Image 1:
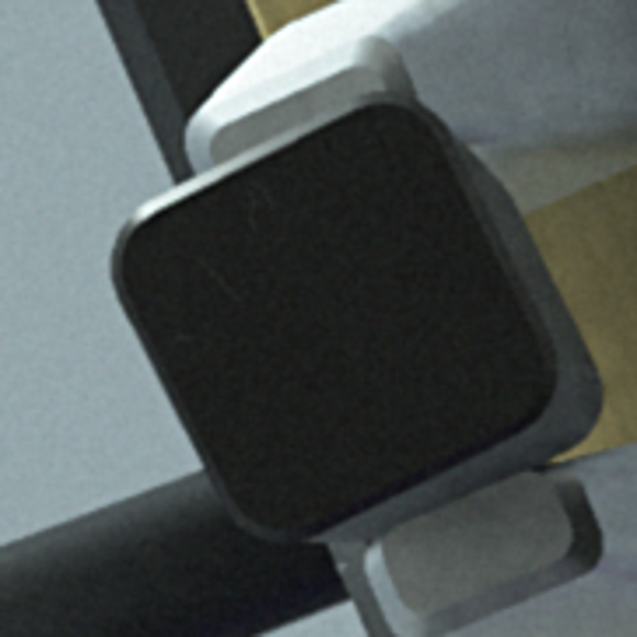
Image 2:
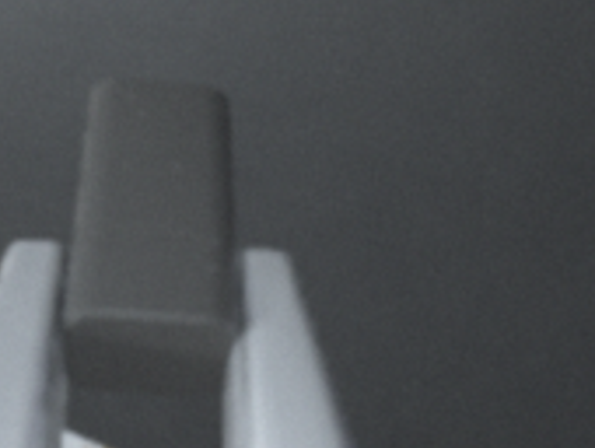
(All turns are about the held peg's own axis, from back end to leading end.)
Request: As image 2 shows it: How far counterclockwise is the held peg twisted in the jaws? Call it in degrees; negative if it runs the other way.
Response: -4
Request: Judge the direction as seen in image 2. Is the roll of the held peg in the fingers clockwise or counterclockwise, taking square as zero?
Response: Clockwise
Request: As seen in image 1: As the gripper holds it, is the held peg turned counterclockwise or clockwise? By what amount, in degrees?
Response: Counterclockwise, 4°
